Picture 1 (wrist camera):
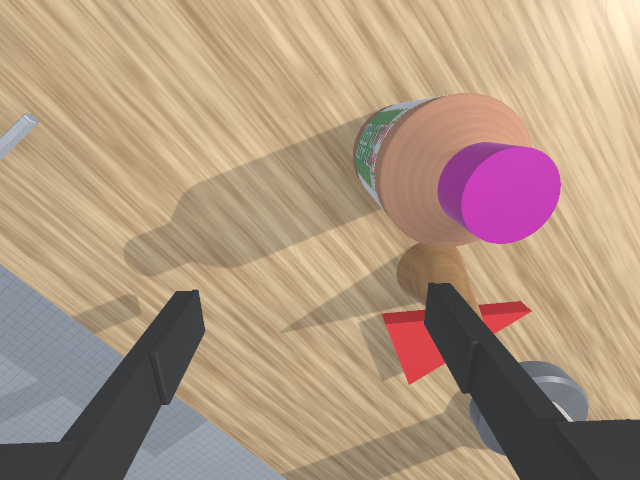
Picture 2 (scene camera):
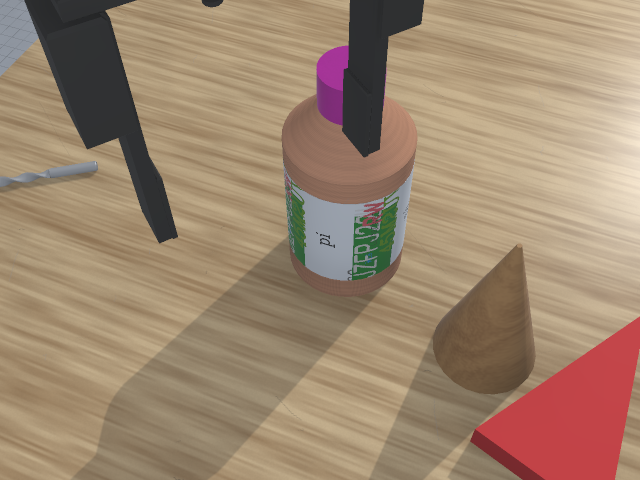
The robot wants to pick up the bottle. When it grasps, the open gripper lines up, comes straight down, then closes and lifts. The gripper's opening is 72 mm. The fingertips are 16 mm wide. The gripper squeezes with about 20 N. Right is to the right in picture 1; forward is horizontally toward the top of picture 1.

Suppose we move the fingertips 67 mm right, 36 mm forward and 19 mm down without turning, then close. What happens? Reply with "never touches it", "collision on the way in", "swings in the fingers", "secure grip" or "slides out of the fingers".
secure grip
